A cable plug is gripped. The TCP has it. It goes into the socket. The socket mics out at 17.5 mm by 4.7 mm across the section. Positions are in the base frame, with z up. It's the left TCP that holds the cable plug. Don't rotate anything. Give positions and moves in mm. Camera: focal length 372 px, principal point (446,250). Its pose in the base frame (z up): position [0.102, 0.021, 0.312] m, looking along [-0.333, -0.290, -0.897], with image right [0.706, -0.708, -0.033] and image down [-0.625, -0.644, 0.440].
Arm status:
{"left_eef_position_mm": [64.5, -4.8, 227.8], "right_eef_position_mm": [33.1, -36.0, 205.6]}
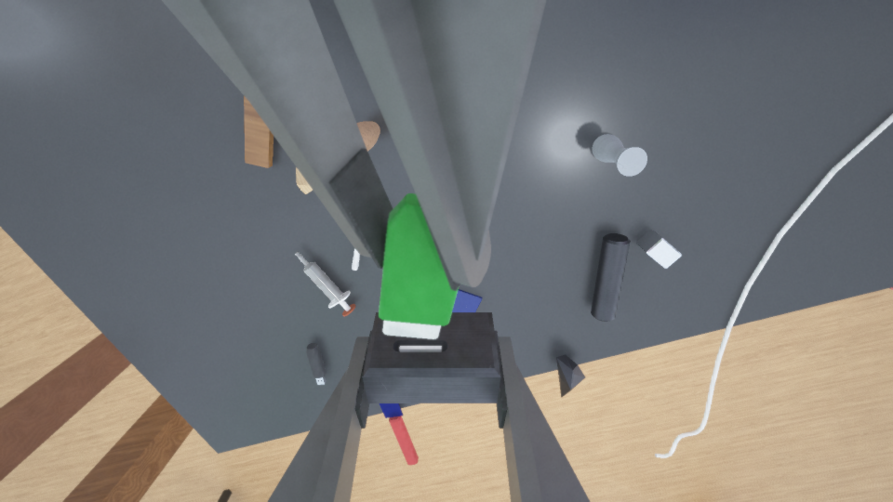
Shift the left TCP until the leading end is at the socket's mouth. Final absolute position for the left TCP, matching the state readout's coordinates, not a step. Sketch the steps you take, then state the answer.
Now at [64.5, -4.8, 227.8]
Move by [-4.0, -7.3, -3.4]
x: 64.5 - 4.0 = 60.5
y: -4.8 - 7.3 = -12.1
z: 227.8 - 3.4 = 224.4
Final answer: [60.5, -12.1, 224.4]

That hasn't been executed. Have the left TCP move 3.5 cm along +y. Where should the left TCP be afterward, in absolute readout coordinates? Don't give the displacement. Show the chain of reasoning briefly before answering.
Now at [64.5, -4.8, 227.8]
Move by [0.0, 35.0, 0.0]
x: 64.5 + 0.0 = 64.5
y: -4.8 + 35.0 = 30.2
z: 227.8 + 0.0 = 227.8
Final answer: [64.5, 30.2, 227.8]
